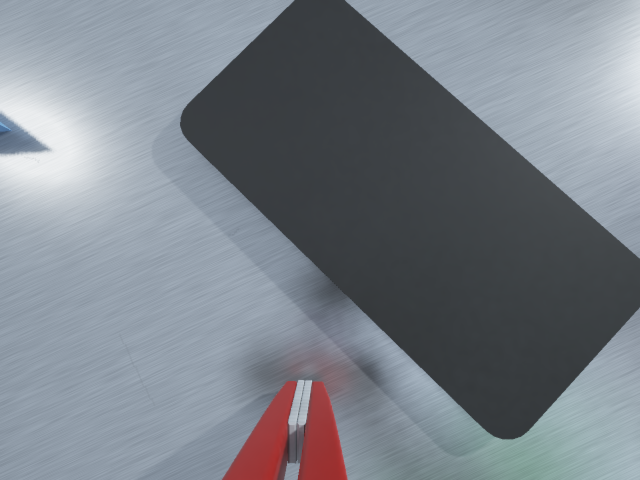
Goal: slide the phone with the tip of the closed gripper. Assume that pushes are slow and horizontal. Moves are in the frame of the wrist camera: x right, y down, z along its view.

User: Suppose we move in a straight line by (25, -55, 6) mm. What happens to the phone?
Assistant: It slides along with almost no turn.
